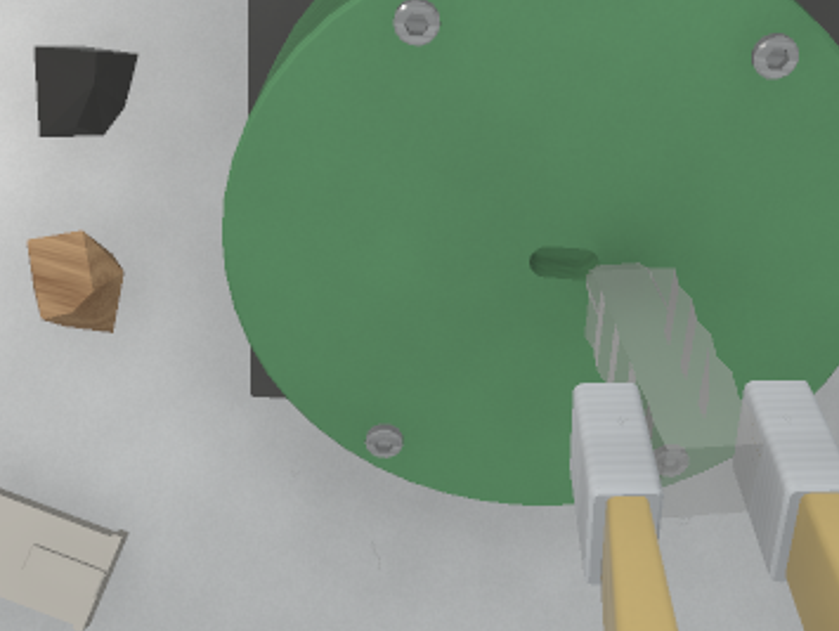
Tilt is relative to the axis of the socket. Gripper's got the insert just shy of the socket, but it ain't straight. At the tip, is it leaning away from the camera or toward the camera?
Toward
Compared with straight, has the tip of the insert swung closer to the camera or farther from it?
closer
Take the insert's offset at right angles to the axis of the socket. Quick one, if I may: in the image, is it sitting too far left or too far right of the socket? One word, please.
right
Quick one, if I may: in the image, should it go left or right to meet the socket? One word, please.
left
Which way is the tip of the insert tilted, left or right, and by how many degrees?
Left, 6 degrees
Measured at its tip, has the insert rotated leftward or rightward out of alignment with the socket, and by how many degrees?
Leftward, 6°
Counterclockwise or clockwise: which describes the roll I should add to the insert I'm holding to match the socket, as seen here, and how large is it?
Clockwise, 4°.
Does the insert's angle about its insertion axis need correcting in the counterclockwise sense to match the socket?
No.
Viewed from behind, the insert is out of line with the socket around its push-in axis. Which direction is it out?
Counterclockwise
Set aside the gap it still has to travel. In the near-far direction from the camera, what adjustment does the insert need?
Move it nearer the camera.
